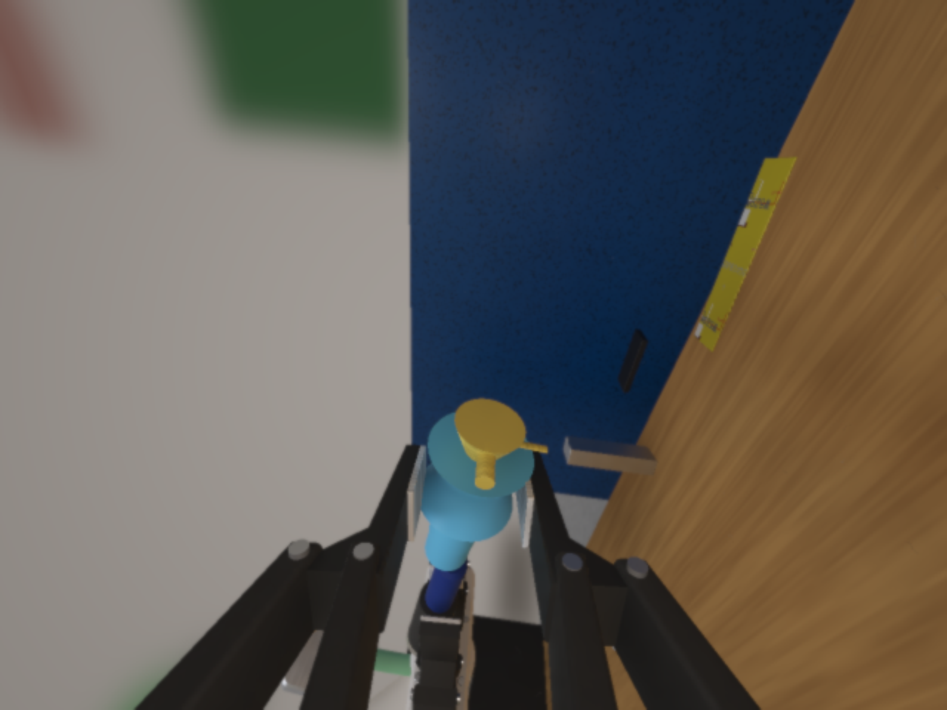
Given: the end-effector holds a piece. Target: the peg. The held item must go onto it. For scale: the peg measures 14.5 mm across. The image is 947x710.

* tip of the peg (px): [453, 561]
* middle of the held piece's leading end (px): [446, 548]
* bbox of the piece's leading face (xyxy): [424, 527, 468, 571]
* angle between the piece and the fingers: 73°
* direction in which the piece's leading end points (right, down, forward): [-0.22, 0.80, 0.56]
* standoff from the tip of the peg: 1.17 cm
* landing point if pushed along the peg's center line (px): [442, 561]
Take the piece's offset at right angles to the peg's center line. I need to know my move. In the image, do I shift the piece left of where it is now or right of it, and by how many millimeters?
Right of it, 4.7 mm
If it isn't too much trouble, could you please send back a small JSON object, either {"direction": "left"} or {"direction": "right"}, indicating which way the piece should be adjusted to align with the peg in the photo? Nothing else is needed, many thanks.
{"direction": "right"}
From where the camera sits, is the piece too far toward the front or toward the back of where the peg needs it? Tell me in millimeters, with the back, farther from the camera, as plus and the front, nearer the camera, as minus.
-2.1 mm
